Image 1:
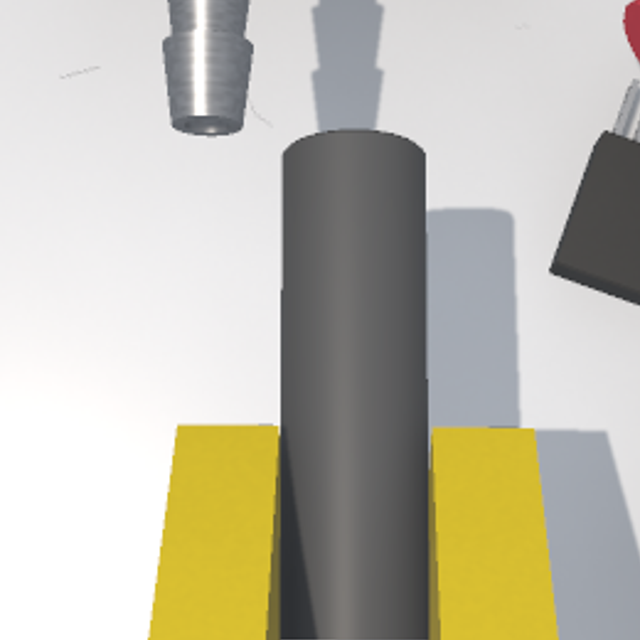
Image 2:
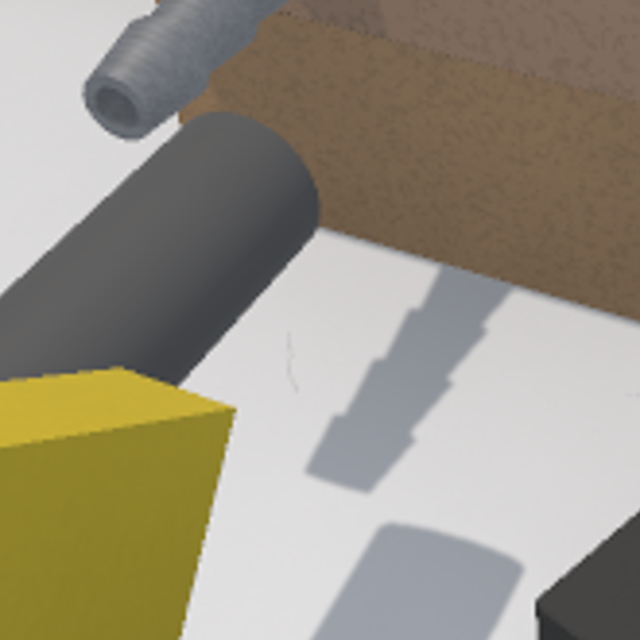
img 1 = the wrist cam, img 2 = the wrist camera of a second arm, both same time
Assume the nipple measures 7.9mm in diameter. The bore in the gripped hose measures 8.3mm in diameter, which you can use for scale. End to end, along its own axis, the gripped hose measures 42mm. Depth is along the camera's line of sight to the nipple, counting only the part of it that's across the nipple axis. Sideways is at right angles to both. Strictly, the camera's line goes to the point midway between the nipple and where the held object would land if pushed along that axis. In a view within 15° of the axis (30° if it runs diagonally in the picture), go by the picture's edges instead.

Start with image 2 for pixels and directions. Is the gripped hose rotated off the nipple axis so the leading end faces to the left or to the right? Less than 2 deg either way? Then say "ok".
right
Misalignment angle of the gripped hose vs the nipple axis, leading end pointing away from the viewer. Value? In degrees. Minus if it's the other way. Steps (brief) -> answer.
If it were straight, the gripped hose would be seen about 52° from end-on
It's seen about 48° from end-on
Its tail end leans 52 - 48 = 4° toward the viewer, so its leading end points away from the viewer
=> 4
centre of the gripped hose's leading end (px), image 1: (353, 154)
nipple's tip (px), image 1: (207, 125)
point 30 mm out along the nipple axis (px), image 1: (203, 474)
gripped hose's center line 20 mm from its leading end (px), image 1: (354, 380)
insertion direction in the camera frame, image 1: [0.01, -1.00, 0.04]
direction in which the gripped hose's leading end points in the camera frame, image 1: [0.00, -0.99, 0.13]
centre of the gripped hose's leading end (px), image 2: (248, 182)
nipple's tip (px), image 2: (116, 108)
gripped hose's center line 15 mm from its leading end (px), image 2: (131, 300)
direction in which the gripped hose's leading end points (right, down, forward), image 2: [0.43, -0.53, 0.73]
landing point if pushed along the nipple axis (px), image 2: (261, 166)
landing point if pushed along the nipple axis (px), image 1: (354, 132)
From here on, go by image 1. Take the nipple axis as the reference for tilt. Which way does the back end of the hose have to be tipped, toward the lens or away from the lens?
Away from the lens
